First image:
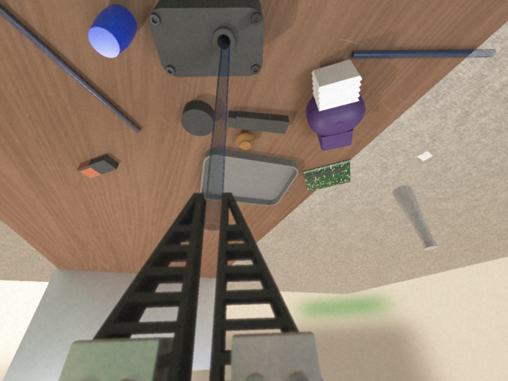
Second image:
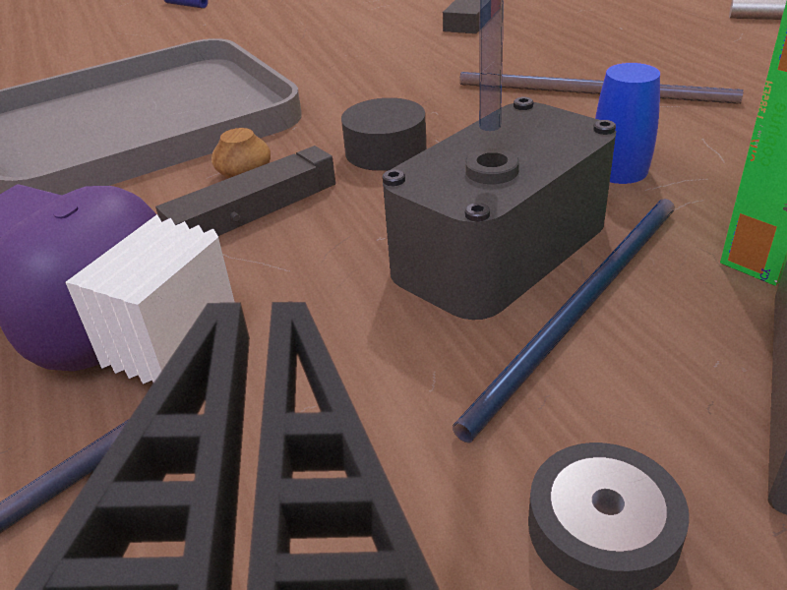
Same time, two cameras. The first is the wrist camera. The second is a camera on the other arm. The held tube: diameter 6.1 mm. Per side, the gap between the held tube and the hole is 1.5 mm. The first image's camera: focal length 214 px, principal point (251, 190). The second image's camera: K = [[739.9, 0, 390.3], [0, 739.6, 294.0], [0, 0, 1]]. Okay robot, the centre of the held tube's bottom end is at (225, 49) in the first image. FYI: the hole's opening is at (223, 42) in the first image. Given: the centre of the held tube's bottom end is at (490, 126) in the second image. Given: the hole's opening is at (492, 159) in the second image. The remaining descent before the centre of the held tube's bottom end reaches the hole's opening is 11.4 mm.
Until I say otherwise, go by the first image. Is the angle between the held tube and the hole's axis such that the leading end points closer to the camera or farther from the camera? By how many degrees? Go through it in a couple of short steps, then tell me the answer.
If it were straight, the held tube would be seen about 22° from end-on
It's seen about 22° from end-on
Its rear end leans 22 - 22 = 0°
So: 0°

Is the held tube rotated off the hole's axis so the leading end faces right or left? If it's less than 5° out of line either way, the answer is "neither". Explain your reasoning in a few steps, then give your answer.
Leading end at (225, 49)
50 mm back along its center line: (222, 92)
If it were straight, that would be at (221, 92)
The difference has a component of 0.4 px right
At about 1.96 px/mm, that's 0.4 / 1.96 = 0.2 mm
Its rear end leans asin(0.2 / 50) = 0° that way
So: neither

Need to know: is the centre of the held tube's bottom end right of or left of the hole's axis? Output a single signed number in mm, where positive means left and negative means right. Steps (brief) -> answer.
Leading end at (225, 49), hole at (223, 42)
Gap along the axis ≈ 11.4 mm
Pushed straight in, it lands at (226, 41)
Its miss has a component of 2.2 px right
Scale that way ≈ 1.5 px/mm
Offset = 2.2 / 1.5 = 1.5 mm
So: -1.5
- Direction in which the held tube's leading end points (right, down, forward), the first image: [-0.04, -0.82, 0.57]
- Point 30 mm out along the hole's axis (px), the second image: (494, 60)
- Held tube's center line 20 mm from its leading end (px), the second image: (491, 57)
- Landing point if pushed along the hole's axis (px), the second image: (489, 161)

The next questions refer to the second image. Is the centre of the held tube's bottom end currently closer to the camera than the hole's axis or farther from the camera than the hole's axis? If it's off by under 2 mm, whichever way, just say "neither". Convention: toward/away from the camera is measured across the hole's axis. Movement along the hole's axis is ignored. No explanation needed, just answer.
neither
